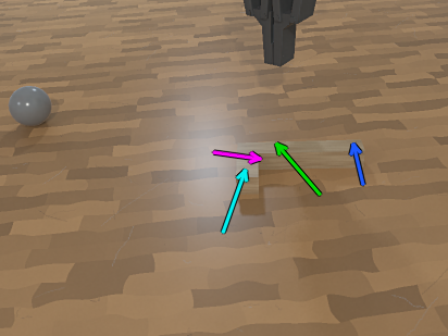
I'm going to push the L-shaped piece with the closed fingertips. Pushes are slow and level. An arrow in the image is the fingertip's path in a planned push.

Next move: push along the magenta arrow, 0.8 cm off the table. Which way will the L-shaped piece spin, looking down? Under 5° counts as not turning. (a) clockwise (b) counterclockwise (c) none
c
